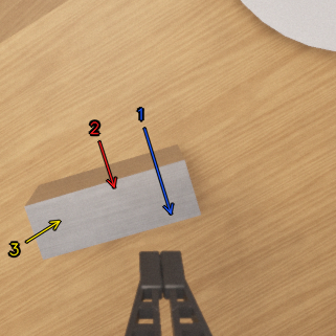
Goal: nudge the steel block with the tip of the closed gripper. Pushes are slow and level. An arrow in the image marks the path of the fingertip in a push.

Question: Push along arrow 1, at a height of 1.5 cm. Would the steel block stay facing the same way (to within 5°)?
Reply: No.
